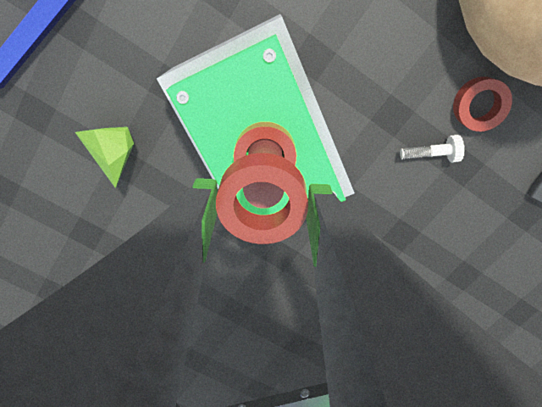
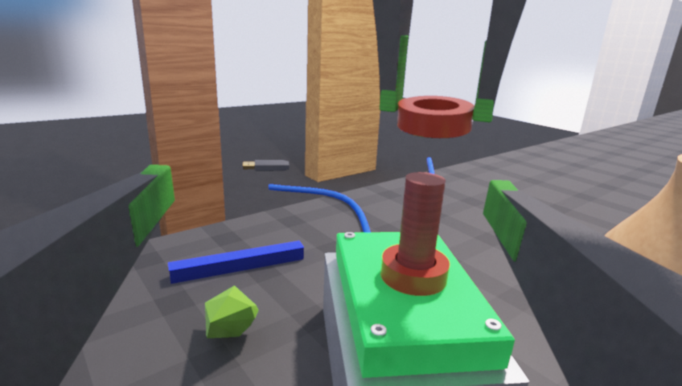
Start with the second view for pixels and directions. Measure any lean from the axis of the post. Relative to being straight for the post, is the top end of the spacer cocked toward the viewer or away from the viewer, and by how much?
Toward the viewer, 6.0°

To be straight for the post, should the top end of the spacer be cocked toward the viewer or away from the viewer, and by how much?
Away from the viewer, 6.0°

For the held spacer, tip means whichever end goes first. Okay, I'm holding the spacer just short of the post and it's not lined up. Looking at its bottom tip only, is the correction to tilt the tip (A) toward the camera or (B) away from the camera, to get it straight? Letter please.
A

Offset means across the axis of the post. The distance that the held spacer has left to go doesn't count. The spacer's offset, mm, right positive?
0.6 mm

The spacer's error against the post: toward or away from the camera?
Away

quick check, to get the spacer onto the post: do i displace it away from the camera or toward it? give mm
toward the camera, 7.0 mm

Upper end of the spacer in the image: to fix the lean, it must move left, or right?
right

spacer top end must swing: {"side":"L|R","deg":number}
{"side":"R","deg":1.6}
